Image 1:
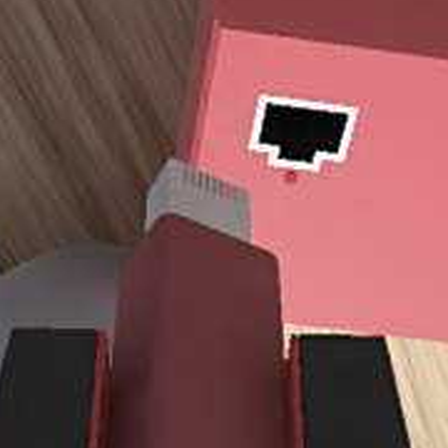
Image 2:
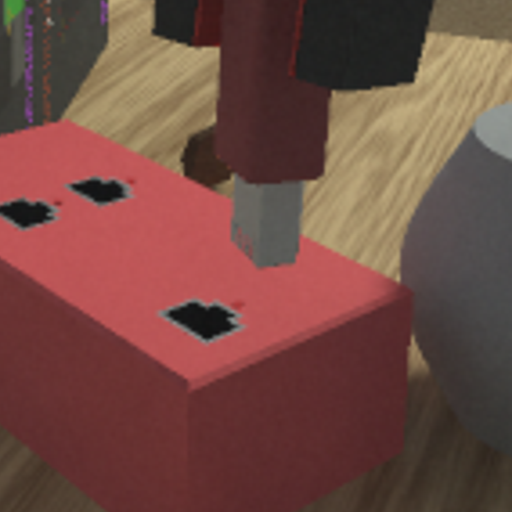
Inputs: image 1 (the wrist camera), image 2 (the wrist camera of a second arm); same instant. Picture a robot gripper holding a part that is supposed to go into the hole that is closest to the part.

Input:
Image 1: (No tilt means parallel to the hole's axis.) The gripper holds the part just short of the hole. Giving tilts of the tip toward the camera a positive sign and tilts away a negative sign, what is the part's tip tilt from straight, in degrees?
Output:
+3°
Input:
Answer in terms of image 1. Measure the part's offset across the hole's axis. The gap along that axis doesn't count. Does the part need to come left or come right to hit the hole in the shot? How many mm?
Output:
Right, 15 mm
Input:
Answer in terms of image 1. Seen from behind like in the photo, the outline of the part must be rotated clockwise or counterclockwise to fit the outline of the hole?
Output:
counterclockwise
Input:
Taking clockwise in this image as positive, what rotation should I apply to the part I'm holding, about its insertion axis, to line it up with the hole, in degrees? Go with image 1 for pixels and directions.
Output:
-19°
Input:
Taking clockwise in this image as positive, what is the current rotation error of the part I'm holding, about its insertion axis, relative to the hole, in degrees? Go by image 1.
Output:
+19°
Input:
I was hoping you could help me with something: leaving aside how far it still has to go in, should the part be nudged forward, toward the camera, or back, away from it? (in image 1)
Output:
back
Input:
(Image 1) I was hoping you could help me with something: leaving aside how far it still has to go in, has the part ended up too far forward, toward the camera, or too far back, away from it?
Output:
forward
